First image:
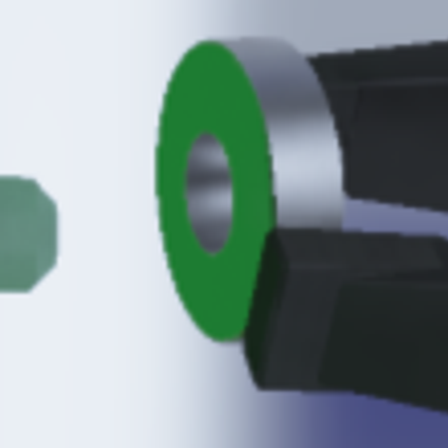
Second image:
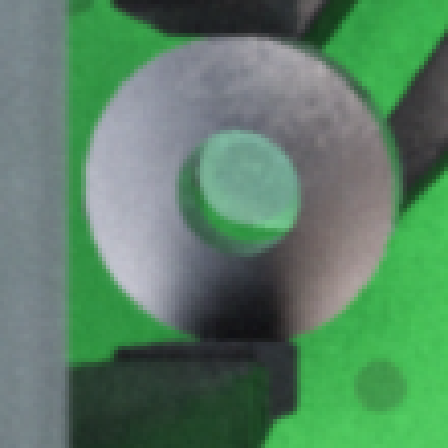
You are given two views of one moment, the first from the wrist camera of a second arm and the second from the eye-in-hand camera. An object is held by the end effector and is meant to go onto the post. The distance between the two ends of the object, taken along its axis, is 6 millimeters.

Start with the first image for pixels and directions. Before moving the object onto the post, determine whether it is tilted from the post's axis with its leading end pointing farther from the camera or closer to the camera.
closer

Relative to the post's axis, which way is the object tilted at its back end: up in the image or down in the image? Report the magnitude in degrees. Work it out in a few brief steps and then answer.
Leading end at (208, 193)
10 mm back along its center line: (316, 185)
If it were straight, that would be at (324, 194)
The difference has a component of 9.6 px up in the image
At about 11.8 px/mm, that's 9.6 / 11.8 = 0.8 mm
Its back end leans asin(0.8 / 10) = 5° that way, so its leading end points down in the image
=> 5 deg up

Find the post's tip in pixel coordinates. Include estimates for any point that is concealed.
(54, 234)

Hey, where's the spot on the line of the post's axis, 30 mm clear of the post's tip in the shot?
(404, 236)

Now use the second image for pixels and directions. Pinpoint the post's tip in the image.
(245, 170)

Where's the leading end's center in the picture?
(252, 183)

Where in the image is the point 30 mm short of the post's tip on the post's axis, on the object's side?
(173, 146)

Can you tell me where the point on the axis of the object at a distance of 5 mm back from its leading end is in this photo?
(240, 191)

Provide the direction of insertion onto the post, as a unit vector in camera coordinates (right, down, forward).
[0.07, 0.00, 1.00]

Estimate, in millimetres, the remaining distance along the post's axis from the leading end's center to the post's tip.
13.0 mm

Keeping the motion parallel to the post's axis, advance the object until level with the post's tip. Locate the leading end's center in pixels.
(277, 190)

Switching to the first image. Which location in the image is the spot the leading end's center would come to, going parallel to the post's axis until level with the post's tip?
(54, 192)

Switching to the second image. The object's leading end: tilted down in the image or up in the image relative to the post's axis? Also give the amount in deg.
11 deg up

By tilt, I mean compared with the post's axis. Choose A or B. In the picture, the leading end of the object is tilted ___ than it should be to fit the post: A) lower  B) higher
B
